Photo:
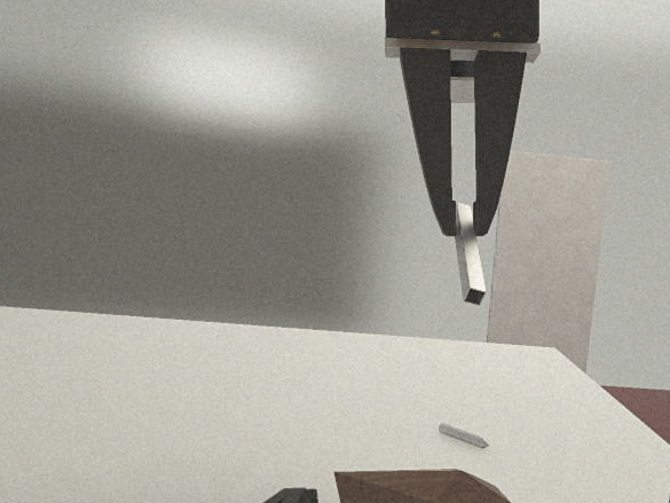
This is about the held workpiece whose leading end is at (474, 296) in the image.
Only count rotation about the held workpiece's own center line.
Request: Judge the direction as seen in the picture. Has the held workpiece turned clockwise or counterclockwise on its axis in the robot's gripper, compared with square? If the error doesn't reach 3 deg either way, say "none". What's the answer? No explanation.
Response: clockwise
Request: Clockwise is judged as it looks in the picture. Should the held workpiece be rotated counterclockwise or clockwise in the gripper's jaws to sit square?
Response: counterclockwise
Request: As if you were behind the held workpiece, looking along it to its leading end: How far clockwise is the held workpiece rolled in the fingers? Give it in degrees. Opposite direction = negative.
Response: -18
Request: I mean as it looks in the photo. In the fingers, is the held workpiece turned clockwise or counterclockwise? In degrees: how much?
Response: clockwise, 18 deg
